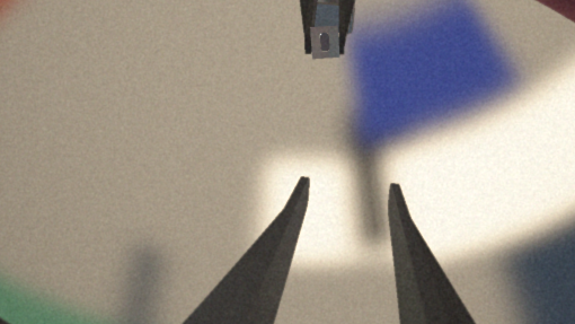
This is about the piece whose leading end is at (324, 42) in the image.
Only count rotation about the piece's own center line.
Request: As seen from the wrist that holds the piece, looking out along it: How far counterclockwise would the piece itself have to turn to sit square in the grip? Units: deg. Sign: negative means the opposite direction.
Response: 4
